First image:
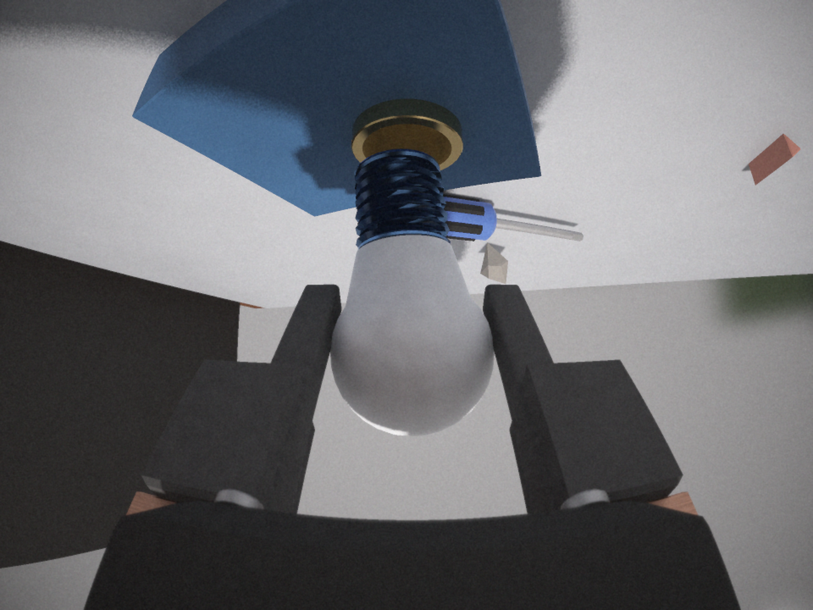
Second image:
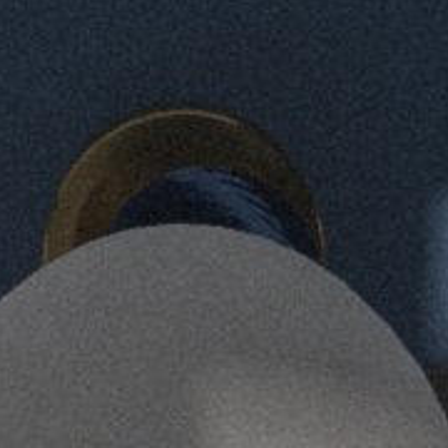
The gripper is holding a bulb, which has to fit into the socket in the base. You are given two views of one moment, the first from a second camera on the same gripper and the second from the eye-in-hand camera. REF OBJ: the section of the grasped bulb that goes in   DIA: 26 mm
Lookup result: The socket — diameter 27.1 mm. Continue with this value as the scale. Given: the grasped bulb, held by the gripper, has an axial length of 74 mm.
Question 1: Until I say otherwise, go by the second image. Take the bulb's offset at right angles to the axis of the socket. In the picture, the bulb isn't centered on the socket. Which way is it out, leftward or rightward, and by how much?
Rightward, 2.7 mm

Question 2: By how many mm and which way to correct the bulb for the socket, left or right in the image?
2.7 mm left

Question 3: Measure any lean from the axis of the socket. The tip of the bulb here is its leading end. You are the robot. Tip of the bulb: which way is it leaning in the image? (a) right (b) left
a

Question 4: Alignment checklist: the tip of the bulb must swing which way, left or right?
left

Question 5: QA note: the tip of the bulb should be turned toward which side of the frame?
Left
